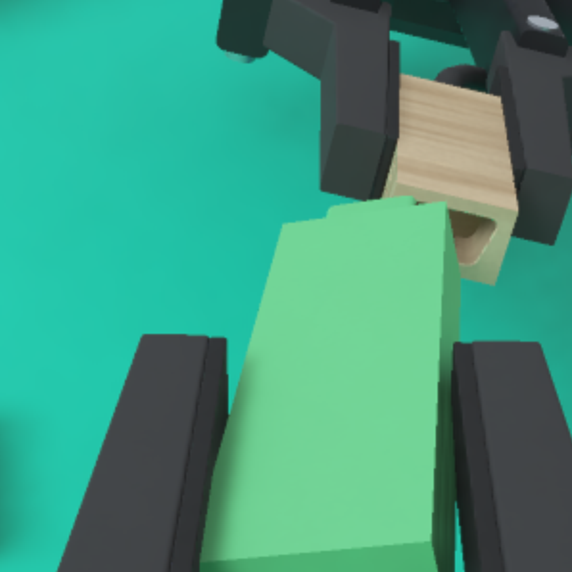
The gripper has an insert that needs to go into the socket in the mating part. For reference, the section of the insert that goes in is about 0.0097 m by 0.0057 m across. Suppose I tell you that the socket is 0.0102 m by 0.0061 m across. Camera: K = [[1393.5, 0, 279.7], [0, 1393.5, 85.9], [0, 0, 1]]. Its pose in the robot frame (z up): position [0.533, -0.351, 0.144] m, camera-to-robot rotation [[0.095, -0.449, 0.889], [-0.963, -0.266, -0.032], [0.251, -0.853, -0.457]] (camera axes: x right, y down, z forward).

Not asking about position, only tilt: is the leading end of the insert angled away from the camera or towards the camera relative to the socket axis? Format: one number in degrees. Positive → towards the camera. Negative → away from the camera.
-1
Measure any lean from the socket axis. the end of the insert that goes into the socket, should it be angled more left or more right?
left
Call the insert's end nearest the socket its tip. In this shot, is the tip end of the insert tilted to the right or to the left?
It's tilted to the right.
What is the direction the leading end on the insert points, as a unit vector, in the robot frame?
[1.00, -0.06, -0.08]
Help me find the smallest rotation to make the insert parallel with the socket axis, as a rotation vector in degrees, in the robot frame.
[0, 0, 3]
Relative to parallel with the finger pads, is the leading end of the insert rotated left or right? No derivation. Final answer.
right
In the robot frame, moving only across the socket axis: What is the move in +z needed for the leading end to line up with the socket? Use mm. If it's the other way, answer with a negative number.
-0.1
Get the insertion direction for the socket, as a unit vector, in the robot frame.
[1.00, -0.01, -0.08]
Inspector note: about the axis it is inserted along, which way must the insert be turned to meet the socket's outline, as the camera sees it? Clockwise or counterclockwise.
clockwise
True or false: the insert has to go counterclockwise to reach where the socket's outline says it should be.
False.
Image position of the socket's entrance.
[446, 234]
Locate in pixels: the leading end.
[375, 222]
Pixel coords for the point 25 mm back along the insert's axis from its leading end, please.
[357, 344]
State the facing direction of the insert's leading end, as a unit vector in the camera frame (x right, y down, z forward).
[0.13, -0.36, 0.92]
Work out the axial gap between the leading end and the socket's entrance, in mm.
2.0
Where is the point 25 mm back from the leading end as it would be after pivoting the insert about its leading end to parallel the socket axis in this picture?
[369, 347]
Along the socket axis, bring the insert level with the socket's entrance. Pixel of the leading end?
[376, 213]
